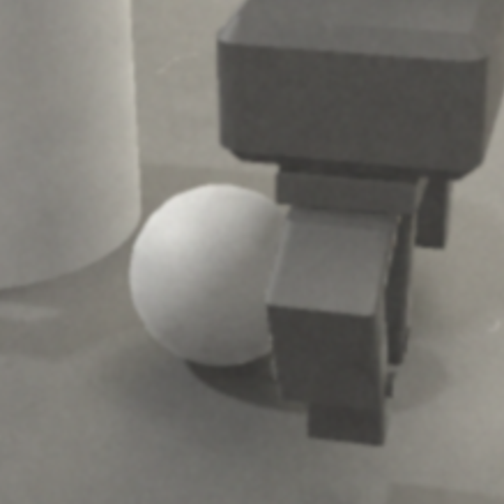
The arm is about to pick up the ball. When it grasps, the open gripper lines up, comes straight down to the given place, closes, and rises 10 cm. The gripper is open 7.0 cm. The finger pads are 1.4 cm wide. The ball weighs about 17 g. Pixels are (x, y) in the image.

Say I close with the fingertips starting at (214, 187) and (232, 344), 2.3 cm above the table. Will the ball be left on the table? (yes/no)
no
